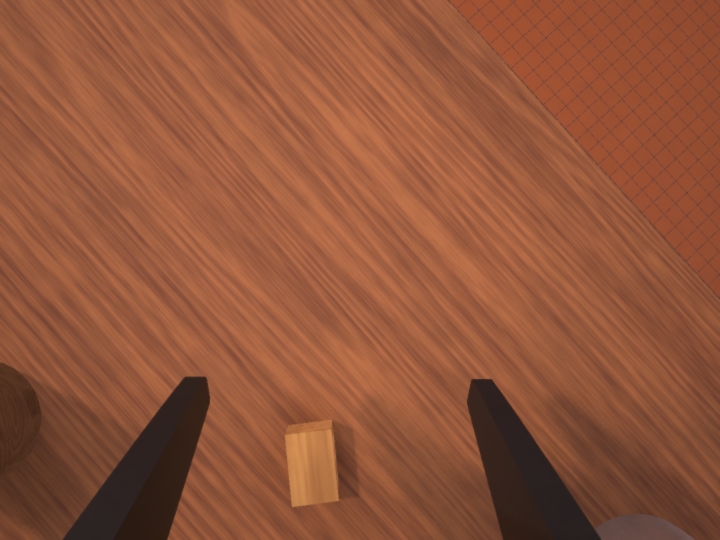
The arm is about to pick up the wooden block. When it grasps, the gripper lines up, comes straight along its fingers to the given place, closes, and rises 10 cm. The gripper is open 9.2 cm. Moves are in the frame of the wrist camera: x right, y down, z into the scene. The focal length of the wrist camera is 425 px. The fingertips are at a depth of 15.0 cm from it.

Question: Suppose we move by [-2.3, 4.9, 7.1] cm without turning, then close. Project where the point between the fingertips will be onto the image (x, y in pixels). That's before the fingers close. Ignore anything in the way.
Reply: [302, 443]

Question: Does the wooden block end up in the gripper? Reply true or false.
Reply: true

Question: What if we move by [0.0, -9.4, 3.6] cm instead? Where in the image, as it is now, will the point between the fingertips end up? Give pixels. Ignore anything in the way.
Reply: [344, 152]

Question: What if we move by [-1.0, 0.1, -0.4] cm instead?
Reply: [309, 395]

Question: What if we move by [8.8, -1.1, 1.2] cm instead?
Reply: [572, 350]

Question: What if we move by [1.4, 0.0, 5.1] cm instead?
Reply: [374, 359]

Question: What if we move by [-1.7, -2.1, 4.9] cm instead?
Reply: [308, 316]

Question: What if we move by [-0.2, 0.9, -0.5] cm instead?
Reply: [334, 419]

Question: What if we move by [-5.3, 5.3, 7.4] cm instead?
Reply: [246, 450]
